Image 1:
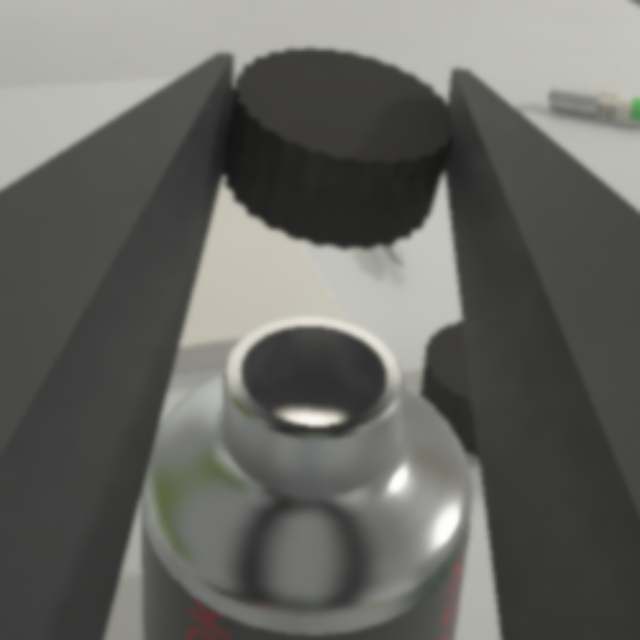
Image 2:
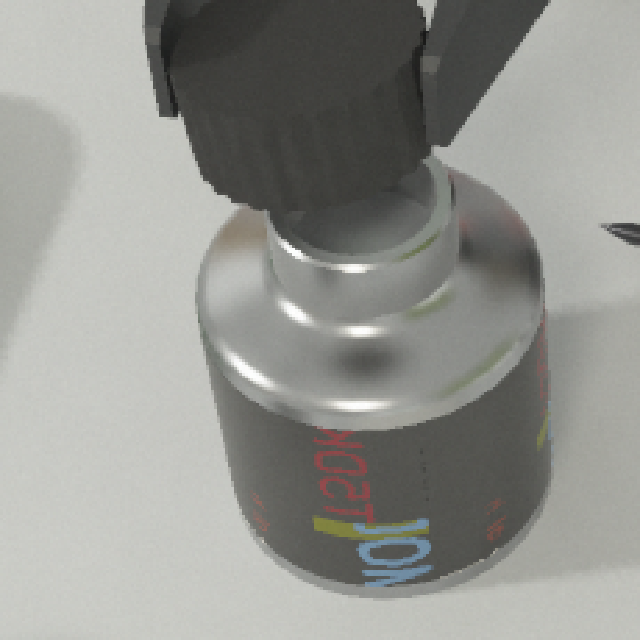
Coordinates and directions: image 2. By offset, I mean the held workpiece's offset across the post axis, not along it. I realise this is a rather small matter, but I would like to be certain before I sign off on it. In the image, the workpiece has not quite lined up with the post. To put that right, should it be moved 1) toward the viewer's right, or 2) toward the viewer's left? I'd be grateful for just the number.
1

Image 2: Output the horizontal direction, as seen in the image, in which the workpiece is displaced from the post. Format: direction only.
left

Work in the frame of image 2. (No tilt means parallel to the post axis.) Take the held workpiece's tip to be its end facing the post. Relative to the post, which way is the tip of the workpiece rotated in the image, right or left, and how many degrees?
Right, 5 degrees

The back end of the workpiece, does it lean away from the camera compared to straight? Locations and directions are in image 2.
Yes

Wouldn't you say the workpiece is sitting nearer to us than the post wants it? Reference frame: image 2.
Yes
